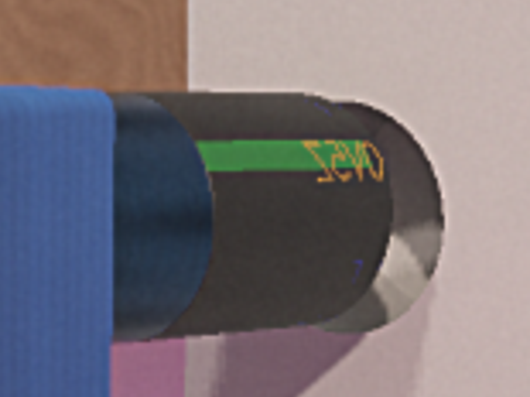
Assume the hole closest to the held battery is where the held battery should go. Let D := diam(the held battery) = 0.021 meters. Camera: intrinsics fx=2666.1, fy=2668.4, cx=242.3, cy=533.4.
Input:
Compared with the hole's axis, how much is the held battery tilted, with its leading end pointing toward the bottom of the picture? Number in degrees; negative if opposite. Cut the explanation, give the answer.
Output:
3.3

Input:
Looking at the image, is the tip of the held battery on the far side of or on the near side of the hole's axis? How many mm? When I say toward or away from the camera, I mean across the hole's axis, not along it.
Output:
Near side, 0.3 mm

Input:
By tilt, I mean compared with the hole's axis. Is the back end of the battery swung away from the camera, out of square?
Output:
Yes

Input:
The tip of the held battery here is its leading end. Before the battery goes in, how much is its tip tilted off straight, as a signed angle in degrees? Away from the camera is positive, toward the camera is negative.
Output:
-4.1°
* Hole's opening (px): [342, 218]
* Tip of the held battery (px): [300, 210]
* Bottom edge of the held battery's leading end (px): [312, 325]
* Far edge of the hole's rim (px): [246, 231]
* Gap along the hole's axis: 7.4 mm
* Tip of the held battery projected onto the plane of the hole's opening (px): [342, 204]
